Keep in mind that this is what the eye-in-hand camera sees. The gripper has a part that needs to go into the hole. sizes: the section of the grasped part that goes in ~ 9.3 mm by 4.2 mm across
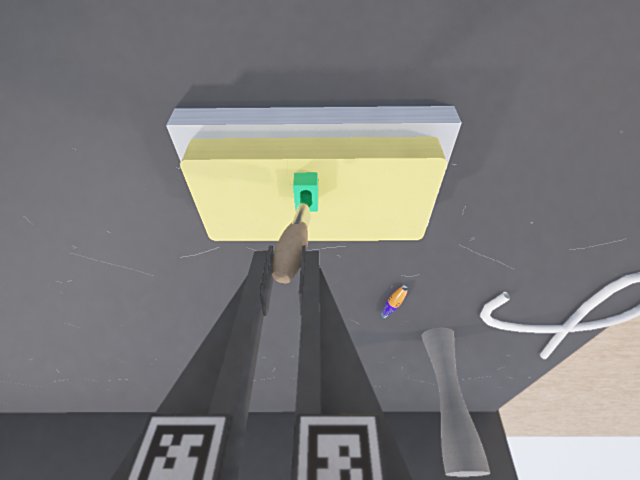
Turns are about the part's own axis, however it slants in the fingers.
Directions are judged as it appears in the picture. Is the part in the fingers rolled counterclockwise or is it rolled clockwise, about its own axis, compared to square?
counterclockwise

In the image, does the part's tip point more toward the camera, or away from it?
away

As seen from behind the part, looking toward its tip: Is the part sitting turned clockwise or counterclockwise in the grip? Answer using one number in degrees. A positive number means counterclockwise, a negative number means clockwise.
11
